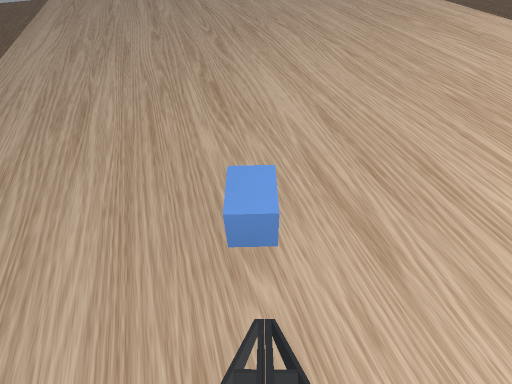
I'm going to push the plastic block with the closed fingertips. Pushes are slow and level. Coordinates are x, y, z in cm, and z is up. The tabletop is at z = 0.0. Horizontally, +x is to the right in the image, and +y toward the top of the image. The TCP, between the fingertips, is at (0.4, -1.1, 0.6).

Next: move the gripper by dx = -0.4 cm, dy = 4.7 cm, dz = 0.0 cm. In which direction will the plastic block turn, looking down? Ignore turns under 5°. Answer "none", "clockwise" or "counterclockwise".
none
